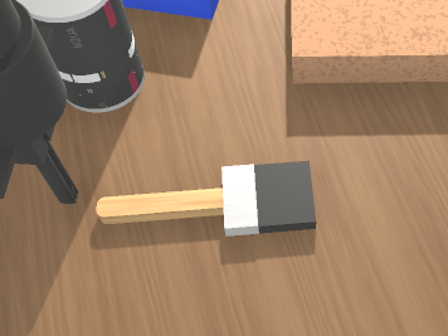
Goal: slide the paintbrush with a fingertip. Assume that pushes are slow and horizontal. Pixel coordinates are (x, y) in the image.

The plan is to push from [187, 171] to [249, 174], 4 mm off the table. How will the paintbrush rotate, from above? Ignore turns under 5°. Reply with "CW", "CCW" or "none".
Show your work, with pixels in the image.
In the image, it goes mostly right.
The center of mass is at [231, 200].
The push's line passes above the center of mass.
Pushing right, above the center of mass, turns it clockwise.
Answer: CW
